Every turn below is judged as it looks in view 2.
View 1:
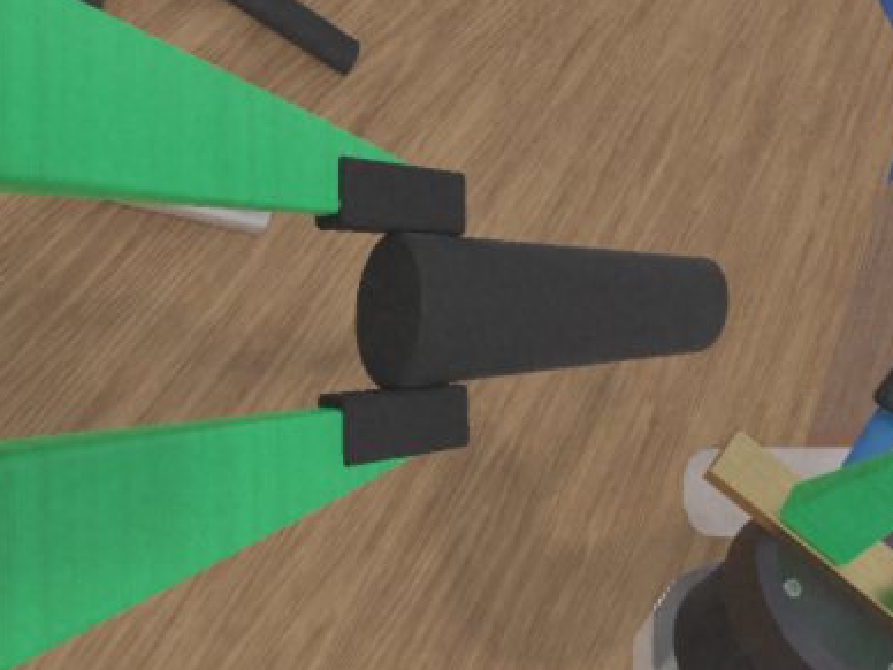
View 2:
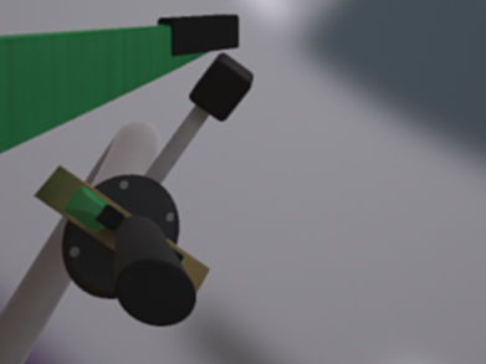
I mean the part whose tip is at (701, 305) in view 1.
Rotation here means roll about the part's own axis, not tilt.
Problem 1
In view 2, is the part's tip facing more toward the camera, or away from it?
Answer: toward
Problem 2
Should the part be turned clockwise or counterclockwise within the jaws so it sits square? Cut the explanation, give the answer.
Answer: clockwise
